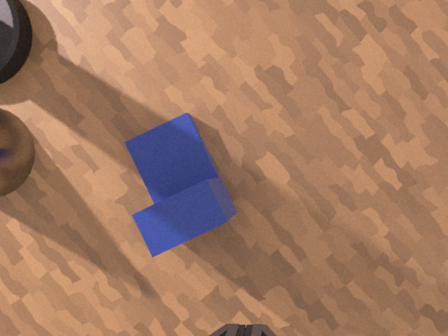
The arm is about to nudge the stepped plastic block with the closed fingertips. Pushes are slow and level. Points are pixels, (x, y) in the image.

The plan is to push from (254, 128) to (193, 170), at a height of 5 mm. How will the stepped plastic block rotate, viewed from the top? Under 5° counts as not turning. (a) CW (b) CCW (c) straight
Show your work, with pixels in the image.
In the image, it goes mostly left.
The center of mass is at (185, 197). Projected to the push's height, it's at (191, 195).
The push's line passes above the center of mass.
Pushing left, above the center of mass, turns it counterclockwise.
Answer: b
